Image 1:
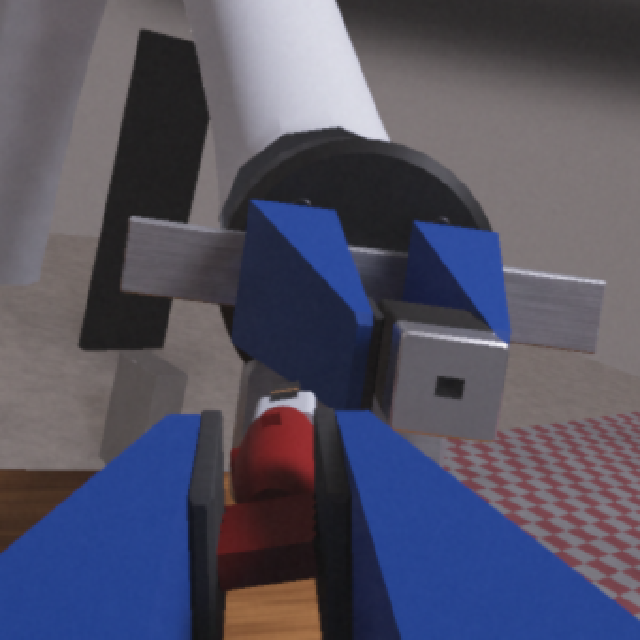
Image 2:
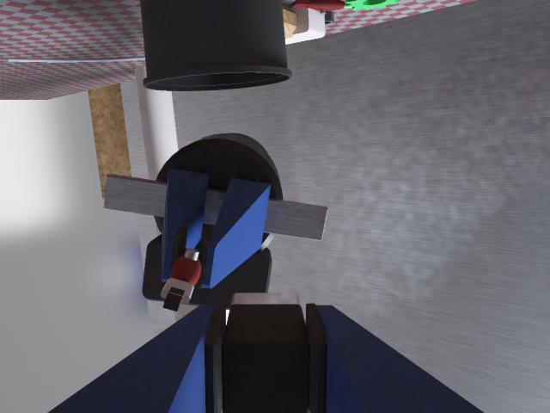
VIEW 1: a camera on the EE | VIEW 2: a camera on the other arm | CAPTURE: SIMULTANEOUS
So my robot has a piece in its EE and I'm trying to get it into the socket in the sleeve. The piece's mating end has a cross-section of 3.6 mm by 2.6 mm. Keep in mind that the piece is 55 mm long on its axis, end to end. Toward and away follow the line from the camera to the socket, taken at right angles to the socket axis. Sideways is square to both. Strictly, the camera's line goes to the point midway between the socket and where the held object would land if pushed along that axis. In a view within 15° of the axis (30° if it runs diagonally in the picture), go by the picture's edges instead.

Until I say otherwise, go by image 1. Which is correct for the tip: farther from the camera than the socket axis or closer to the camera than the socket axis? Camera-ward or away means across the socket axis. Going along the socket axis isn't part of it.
Closer
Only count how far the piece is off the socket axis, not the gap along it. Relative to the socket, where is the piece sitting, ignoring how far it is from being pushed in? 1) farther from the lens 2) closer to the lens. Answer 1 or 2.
2
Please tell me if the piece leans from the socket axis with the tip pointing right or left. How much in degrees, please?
Right, 2 degrees
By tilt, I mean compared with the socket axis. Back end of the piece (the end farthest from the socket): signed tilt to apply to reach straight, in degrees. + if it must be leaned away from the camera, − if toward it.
5°
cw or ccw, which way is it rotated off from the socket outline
ccw
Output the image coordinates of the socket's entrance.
(449, 387)
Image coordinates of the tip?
(287, 392)
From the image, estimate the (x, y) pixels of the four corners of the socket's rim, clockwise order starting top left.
(436, 375), (465, 379), (462, 399), (433, 396)
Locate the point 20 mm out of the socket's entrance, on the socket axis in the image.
(486, 436)
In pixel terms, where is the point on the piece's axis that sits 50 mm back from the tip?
(270, 538)
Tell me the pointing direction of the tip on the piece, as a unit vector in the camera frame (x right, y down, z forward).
[0.05, 0.01, 1.00]
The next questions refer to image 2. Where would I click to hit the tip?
(171, 305)
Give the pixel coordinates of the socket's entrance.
(265, 322)
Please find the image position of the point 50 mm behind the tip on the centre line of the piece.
(192, 257)
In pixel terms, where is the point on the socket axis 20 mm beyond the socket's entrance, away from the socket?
(265, 291)
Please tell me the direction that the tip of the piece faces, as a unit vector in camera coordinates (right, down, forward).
[0.07, 0.09, -0.99]
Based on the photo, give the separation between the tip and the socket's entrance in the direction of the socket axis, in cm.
0.4 cm
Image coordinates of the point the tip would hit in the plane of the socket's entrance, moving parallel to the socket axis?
(167, 312)
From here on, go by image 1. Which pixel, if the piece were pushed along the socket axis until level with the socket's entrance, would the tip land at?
(286, 383)
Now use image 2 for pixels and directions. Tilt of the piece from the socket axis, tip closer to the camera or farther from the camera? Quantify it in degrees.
Closer, 4 degrees
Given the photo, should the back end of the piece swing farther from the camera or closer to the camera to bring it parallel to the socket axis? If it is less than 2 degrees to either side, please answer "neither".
Closer
